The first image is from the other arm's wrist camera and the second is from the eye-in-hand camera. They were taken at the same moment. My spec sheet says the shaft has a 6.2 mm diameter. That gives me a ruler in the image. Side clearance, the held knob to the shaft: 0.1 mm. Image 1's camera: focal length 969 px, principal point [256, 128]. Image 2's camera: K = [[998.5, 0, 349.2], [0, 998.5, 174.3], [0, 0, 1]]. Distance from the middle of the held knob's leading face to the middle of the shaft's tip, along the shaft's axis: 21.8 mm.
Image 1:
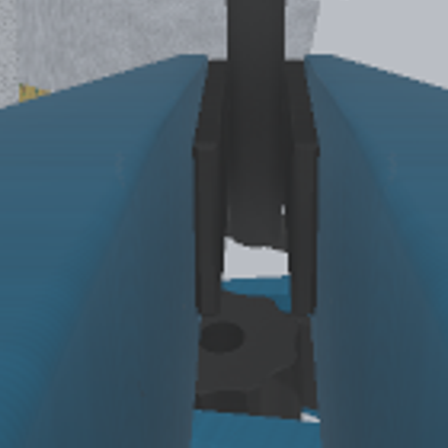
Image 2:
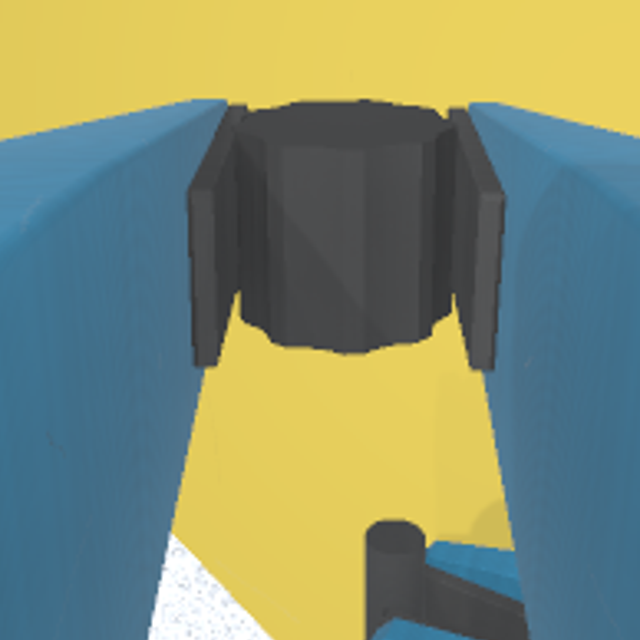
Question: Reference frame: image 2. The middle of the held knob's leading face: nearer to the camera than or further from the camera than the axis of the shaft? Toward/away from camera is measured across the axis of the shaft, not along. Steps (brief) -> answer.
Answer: Image 2: leading end at [345, 309], shaft at [395, 536]
Image 1: leading end at [221, 337], shaft at [255, 232]
Let g be the gap along the axis, d the offset away from image 2's camera, and s the offset to the right in image 2
s ≈ -5.4 mm
In image 2 it looks 21.8 mm out along the axis: 0.83 g + 0.56 d + 0.02 s = 21.8
In image 1 it looks -4.7 mm across the axis (right is positive): -0.94 d - 0.35 s = -4.7
Solving: g = 21.7 mm, d = 7.0 mm
=> Further
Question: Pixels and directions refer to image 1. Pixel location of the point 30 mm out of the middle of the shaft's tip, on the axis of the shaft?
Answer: [255, 423]
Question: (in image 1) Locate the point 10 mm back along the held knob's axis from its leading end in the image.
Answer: [224, 394]
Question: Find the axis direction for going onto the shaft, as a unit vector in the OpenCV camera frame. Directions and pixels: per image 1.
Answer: [0.00, -0.89, -0.46]
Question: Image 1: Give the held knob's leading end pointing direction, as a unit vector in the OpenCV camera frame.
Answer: [-0.03, -0.89, -0.46]
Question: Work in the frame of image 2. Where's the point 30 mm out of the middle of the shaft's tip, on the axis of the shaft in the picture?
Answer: [400, 255]
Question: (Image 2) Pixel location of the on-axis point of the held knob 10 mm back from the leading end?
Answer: [345, 216]
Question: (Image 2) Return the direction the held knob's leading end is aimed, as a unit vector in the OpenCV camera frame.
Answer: [0.00, 0.96, 0.28]
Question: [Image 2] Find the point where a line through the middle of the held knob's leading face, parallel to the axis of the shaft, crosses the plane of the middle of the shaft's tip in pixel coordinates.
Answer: [344, 497]
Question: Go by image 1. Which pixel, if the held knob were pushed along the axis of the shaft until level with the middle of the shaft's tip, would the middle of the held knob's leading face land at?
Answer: [218, 199]
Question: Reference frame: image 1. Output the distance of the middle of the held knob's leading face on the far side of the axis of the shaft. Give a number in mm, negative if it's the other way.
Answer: 7.6
